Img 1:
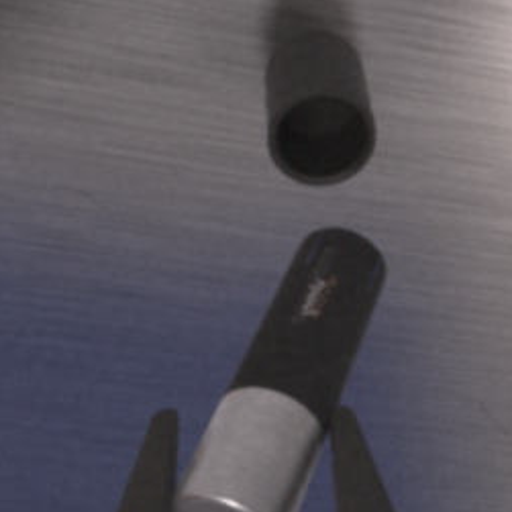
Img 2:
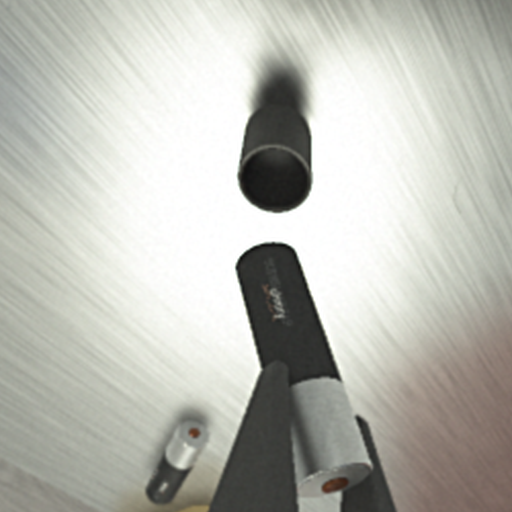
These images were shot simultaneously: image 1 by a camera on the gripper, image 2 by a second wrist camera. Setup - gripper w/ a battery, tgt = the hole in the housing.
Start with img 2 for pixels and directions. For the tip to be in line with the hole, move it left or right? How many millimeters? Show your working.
Tip at (266, 262), hole at (275, 181)
Gap along the axis ≈ 45.3 mm
Pushed straight in, it lands at (273, 179)
Its miss has a component of 2.1 px left
Scale that way ≈ 3.09 px/mm
Offset = 2.1 / 3.09 = 0.7 mm
So: right, 0.7 mm
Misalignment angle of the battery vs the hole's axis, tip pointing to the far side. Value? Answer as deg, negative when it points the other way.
-12
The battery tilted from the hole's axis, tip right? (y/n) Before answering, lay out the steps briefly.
Tip at (266, 262)
50 mm back along its center line: (316, 423)
If it were straight, that would be at (256, 401)
The difference has a component of 63.5 px right
At about 4.46 px/mm, that's 63.5 / 4.46 = 14.2 mm
Its back end leans asin(14.2 / 50) = 16° that way, so its tip points left
So: no
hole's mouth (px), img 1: (322, 140)
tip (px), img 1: (341, 264)
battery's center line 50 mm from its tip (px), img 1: (256, 458)
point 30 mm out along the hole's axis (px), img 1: (331, 218)
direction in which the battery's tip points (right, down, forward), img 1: [0.30, -0.70, 0.65]
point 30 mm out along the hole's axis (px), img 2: (271, 233)
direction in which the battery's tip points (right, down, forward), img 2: [-0.30, -0.84, 0.46]
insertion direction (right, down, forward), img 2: [-0.05, -0.72, 0.69]
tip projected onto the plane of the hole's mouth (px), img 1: (325, 140)
